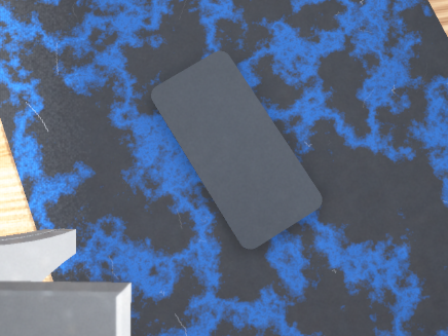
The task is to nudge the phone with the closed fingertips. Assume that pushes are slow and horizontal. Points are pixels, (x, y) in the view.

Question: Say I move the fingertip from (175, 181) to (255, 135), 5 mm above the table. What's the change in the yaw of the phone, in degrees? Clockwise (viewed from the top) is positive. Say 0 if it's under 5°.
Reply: 0
